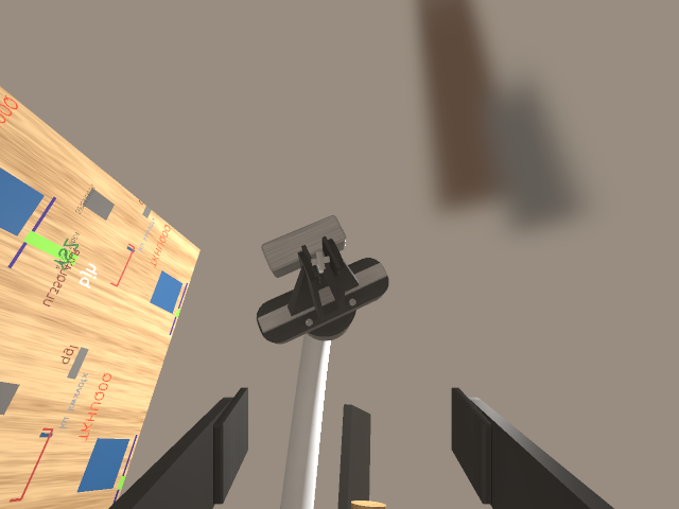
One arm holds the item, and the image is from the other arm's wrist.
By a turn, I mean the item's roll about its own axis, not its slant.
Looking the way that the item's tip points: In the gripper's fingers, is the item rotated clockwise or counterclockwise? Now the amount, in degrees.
Counterclockwise, 13°
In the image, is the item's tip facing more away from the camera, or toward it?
Toward
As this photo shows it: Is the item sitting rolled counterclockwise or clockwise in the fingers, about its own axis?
Clockwise
